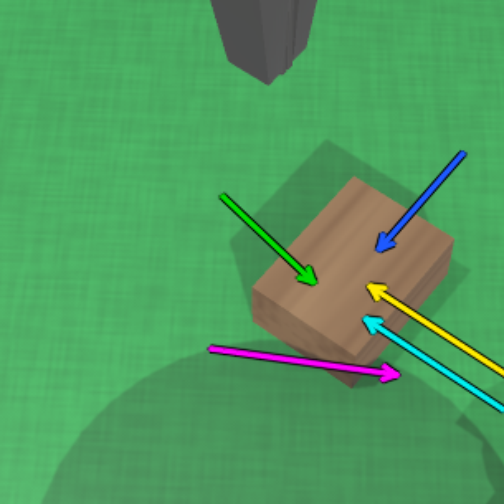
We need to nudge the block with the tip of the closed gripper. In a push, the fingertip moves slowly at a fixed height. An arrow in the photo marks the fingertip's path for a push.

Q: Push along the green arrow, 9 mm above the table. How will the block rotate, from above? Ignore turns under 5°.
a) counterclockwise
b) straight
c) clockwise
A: a
